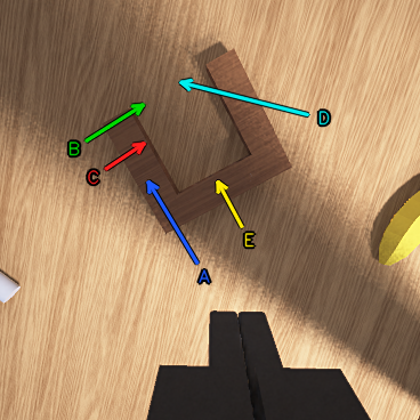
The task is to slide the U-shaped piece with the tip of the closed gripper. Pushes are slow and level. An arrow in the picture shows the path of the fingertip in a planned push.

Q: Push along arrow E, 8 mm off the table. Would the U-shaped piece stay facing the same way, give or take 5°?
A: Yes
